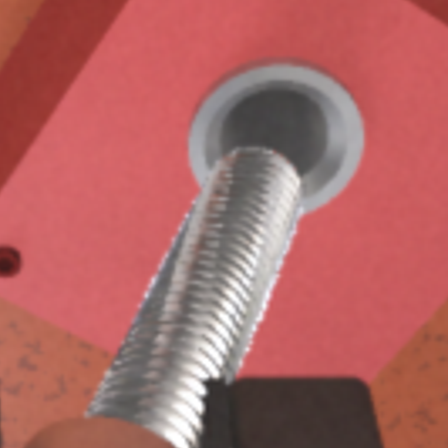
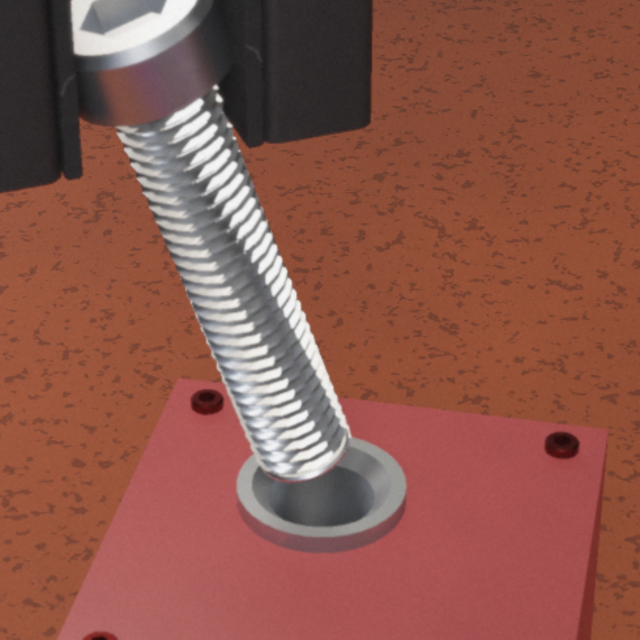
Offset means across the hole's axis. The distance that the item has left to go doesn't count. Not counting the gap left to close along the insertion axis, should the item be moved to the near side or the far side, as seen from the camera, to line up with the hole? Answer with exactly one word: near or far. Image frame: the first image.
near
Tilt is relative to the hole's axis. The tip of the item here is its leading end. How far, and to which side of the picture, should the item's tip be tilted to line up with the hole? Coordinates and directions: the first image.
17° to the left
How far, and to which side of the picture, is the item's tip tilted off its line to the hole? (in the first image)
17° to the right
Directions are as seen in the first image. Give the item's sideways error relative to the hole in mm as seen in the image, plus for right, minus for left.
-3 mm
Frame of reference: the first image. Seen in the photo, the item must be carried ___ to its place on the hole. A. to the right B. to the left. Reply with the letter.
A
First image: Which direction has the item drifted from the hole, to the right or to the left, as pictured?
It has drifted to the left.
